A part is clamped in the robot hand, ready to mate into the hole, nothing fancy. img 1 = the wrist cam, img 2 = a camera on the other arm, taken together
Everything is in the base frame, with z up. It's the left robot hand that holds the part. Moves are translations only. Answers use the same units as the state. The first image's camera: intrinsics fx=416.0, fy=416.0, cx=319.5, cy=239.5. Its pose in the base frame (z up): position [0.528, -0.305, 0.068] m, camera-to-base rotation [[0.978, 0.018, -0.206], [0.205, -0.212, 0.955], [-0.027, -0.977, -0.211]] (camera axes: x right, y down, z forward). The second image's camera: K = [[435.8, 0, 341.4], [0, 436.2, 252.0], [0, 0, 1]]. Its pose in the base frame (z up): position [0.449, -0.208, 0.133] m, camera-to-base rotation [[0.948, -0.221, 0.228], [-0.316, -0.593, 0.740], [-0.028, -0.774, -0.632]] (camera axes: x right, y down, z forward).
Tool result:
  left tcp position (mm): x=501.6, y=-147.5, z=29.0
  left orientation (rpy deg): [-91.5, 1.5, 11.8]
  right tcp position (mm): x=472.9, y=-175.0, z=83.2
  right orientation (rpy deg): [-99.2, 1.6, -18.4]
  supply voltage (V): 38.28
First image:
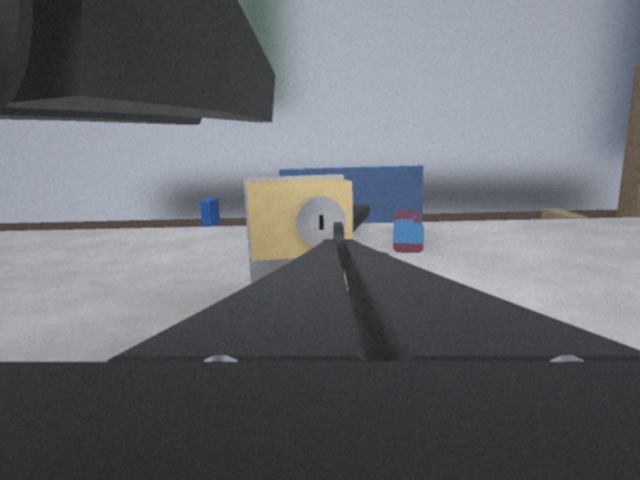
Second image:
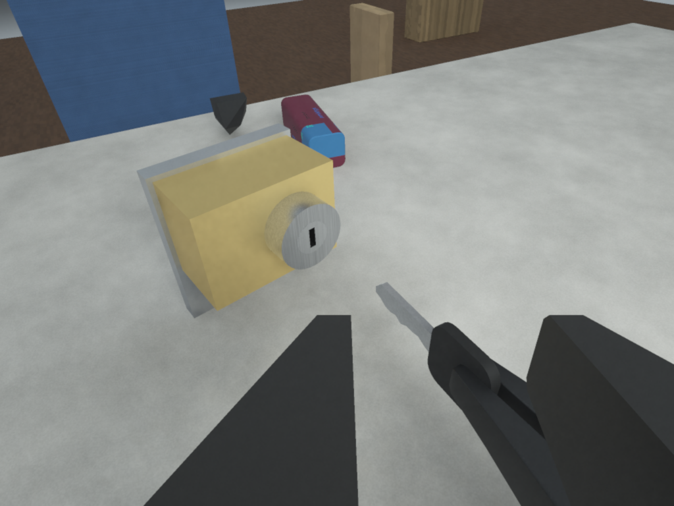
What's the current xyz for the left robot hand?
x=501.6, y=-147.5, z=29.0
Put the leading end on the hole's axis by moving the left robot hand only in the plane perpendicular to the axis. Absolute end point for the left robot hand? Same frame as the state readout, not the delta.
x=501.6, y=-147.5, z=29.0
